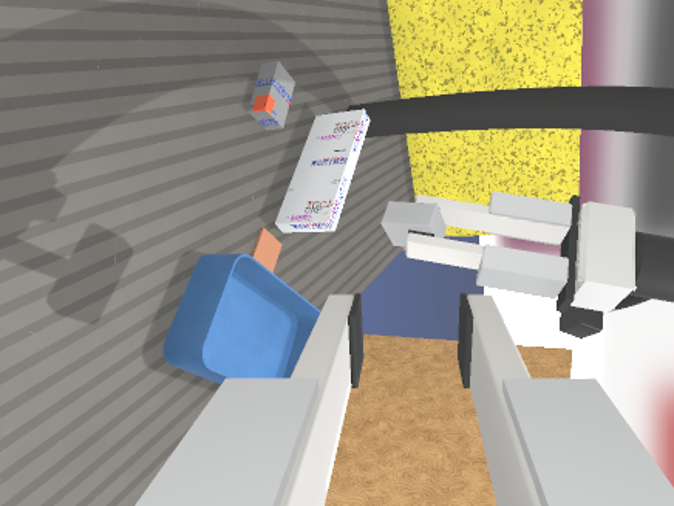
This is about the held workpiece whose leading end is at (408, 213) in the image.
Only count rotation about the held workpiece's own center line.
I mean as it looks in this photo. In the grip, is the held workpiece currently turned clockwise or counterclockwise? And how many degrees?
clockwise, 5 degrees

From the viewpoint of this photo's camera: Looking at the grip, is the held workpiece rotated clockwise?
yes

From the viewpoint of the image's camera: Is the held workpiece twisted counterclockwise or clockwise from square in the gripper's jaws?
clockwise

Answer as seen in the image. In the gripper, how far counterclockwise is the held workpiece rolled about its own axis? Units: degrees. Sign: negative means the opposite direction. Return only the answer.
-5
